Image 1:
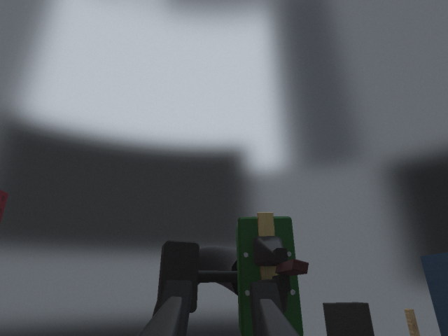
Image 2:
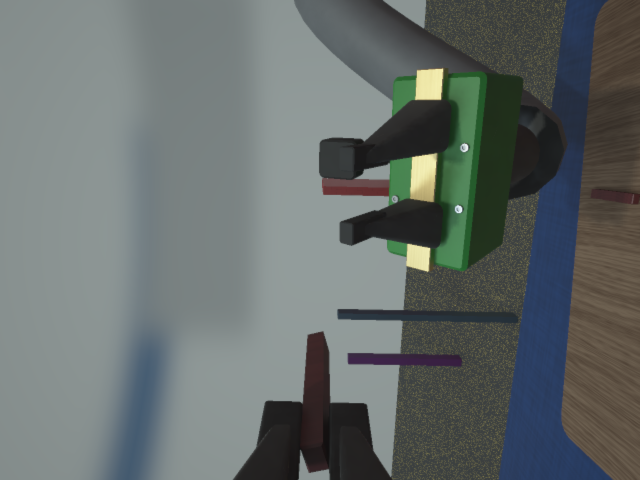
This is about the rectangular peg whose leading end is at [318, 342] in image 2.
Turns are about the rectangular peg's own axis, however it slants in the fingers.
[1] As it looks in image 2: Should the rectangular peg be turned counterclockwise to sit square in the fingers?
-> no
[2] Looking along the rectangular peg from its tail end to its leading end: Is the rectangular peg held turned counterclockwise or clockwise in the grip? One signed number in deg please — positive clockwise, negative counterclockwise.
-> -16
